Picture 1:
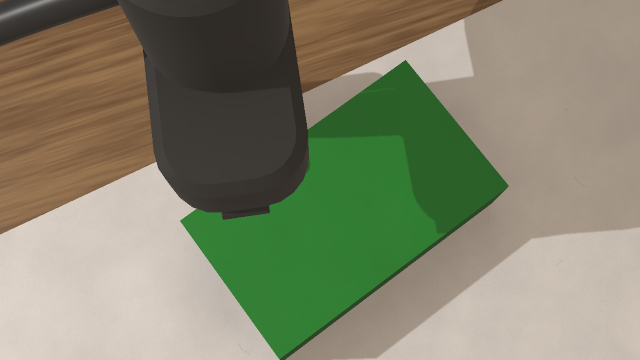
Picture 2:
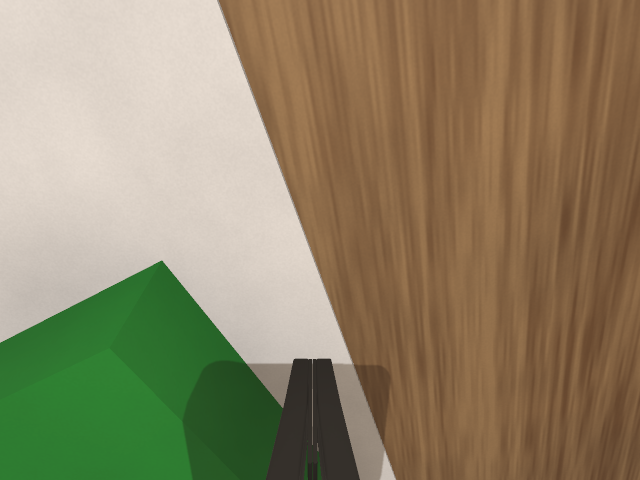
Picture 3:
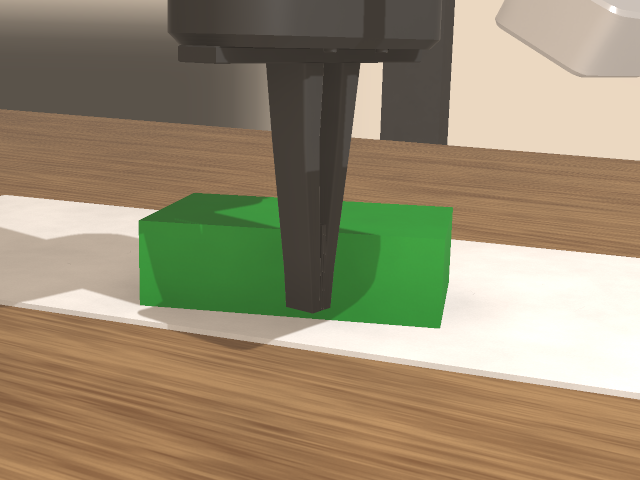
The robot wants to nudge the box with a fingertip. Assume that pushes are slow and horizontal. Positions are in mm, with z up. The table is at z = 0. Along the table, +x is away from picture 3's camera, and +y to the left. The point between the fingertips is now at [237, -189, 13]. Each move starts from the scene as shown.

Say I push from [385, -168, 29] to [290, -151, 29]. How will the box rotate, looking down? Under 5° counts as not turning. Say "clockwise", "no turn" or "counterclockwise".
counterclockwise

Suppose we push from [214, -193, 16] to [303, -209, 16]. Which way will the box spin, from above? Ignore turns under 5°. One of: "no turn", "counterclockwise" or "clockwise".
counterclockwise

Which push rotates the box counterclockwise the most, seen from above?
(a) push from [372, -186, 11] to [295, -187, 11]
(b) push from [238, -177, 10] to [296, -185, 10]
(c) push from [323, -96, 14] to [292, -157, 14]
(c)

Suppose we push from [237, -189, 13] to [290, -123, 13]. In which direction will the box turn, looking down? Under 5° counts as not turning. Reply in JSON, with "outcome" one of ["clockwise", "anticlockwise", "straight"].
{"outcome": "clockwise"}

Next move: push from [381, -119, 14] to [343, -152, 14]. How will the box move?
It slides, and turns counterclockwise by about 15° (seen from above).

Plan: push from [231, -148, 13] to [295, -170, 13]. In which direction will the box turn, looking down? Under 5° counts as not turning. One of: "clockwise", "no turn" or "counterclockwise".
clockwise

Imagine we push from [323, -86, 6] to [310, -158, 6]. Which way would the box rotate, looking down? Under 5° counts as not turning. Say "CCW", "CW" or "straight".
straight

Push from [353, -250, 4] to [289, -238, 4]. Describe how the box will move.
It slides, and turns clockwise by about 35° (seen from above).
